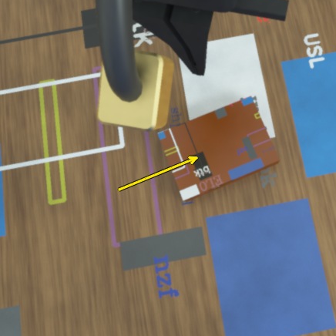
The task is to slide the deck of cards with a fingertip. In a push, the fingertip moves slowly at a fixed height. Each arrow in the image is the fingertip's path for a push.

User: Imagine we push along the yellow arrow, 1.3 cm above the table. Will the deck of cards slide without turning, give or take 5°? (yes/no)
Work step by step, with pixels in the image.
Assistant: The push goes from (119, 189) to (196, 157).
In the image, it goes mostly right.
The center of mass is at (219, 148).
The push's line passes through the center of mass.
Pushing right, through the center of mass, slides it with almost no turn.
Answer: yes
